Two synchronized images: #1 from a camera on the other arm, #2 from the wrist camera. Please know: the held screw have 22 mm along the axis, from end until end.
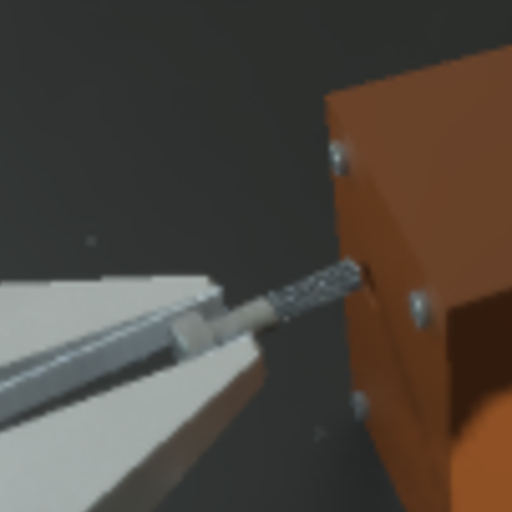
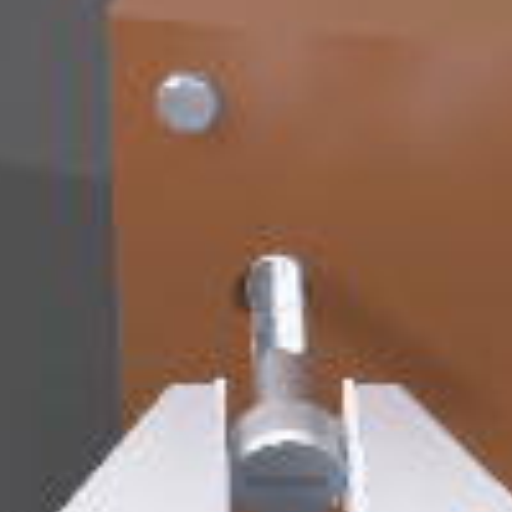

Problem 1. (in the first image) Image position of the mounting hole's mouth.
(369,285)
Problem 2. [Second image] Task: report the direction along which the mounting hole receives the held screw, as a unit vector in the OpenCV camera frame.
[0.15, -0.66, 0.73]
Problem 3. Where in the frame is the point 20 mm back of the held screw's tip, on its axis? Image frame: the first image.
(197,344)
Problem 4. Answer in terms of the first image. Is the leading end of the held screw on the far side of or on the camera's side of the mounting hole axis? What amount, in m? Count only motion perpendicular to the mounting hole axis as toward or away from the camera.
Camera's side, 0.003 m
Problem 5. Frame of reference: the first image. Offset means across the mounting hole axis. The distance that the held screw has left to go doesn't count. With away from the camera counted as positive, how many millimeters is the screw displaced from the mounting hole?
-3 mm
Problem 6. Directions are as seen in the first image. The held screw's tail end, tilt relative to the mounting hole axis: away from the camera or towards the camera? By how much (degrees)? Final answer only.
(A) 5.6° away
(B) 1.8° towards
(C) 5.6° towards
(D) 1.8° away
C
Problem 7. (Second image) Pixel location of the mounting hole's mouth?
(272,301)
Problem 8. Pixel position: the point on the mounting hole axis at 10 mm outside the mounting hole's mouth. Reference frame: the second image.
(254,384)
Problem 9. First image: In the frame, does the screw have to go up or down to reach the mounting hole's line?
It has to go down in the frame.
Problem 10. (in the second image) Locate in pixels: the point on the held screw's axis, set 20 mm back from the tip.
(286,460)
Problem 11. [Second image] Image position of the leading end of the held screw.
(276,275)
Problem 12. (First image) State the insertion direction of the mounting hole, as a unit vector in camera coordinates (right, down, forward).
[0.89, -0.26, 0.37]
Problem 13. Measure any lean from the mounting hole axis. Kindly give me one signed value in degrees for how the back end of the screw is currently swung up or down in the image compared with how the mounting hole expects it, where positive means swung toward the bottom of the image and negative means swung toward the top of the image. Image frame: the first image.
+7.0°
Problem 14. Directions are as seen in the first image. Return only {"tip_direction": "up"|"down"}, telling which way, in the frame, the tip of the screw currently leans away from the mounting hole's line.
{"tip_direction": "up"}
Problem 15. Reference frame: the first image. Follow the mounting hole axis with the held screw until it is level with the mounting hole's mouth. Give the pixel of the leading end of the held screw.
(369,268)
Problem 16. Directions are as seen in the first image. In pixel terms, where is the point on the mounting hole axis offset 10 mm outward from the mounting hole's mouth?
(289,311)
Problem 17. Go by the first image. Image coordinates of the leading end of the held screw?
(355,272)
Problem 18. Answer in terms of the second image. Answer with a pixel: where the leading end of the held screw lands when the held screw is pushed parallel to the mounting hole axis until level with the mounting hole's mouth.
(279,262)
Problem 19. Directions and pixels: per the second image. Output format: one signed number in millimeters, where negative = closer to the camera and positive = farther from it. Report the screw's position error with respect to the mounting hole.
-3
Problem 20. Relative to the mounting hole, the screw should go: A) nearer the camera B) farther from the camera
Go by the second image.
B
